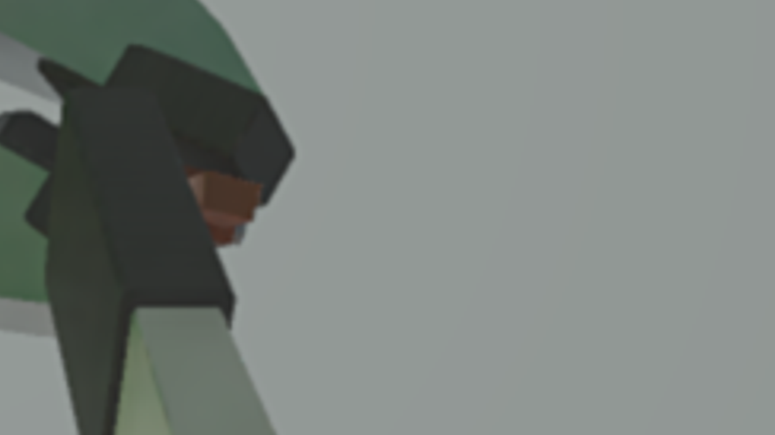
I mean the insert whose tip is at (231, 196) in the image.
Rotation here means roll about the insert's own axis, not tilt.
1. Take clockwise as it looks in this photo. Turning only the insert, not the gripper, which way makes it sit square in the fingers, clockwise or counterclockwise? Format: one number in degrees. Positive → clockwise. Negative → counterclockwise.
18
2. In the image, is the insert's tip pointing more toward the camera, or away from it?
Toward
